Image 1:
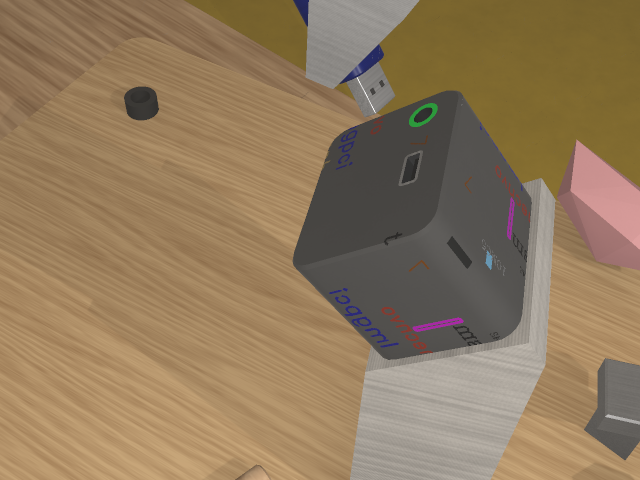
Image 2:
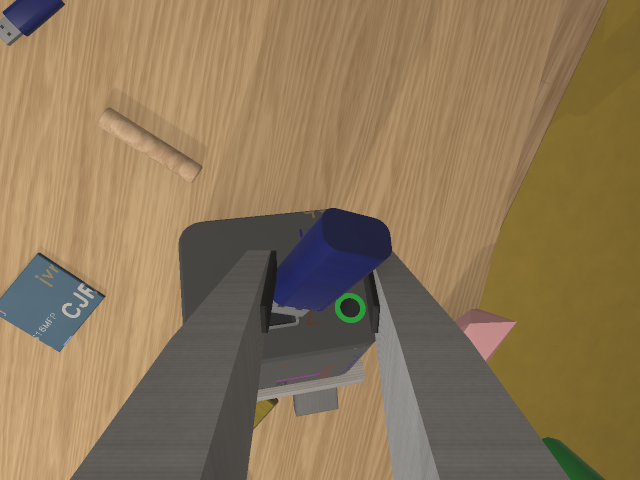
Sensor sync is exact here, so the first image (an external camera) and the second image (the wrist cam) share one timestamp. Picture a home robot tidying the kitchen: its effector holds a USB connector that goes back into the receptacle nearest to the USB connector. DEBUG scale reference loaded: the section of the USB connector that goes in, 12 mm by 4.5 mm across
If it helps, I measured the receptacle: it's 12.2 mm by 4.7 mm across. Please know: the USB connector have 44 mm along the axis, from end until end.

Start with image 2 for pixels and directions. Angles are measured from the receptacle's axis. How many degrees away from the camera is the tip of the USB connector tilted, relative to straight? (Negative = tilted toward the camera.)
-5.3°
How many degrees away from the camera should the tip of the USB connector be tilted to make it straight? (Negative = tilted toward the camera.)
5.3°
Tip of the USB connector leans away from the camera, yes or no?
No
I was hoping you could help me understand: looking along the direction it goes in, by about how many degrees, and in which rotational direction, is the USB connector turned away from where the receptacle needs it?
10.6° clockwise
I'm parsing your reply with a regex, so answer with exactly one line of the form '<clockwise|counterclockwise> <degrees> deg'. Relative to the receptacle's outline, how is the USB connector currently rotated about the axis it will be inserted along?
clockwise 10.6 deg
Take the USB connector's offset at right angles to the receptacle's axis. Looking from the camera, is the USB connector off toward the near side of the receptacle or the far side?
Near side
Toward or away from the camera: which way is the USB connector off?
Toward the camera
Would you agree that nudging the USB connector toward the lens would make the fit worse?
Yes
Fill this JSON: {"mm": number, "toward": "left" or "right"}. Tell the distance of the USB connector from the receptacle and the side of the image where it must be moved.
{"mm": 1.3, "toward": "left"}
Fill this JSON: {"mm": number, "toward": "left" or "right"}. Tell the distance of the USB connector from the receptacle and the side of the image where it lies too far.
{"mm": 1.3, "toward": "right"}
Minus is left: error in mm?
1.3 mm
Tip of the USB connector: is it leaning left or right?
Left.
